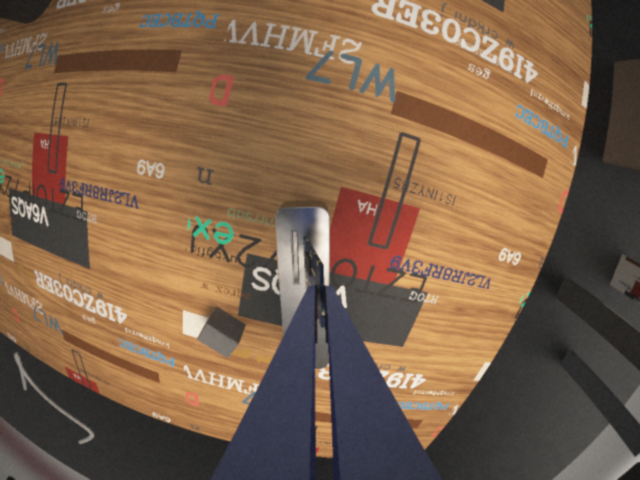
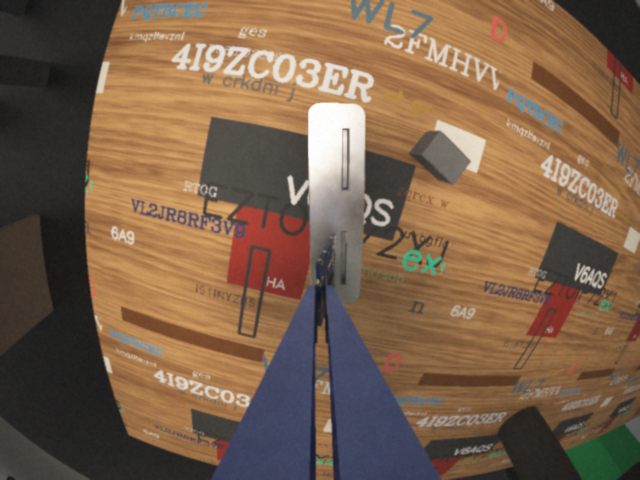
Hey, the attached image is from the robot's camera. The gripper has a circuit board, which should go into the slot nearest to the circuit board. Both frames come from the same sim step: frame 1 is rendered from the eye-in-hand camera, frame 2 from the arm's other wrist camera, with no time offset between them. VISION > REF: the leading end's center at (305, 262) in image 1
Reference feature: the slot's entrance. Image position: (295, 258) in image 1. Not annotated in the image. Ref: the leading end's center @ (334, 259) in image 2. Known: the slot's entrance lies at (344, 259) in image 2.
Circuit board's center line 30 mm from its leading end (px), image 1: (318, 290)
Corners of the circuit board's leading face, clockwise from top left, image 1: (302, 236), (306, 235), (308, 287), (305, 287)
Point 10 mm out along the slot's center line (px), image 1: (293, 266)
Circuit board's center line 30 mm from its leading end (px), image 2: (322, 288)
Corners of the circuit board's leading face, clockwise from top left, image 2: (332, 233), (335, 233), (335, 284), (332, 284)
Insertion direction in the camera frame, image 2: [-0.01, -0.32, 0.95]
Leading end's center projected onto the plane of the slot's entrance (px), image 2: (333, 257)
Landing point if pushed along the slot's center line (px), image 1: (305, 260)
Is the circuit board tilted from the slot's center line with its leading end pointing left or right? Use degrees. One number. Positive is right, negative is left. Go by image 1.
-12
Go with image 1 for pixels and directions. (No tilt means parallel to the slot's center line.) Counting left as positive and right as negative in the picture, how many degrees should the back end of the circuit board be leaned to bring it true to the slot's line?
12°
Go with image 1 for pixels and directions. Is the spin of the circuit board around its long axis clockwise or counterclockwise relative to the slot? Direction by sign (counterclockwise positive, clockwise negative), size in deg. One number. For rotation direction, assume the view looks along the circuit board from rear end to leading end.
1
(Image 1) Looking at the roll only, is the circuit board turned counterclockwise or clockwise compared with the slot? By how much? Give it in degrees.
Counterclockwise, 1 deg
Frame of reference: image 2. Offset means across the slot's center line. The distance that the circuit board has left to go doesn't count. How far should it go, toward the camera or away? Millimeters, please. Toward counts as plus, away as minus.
-1.9 mm
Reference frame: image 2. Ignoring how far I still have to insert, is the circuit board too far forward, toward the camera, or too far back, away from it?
It's too far forward.
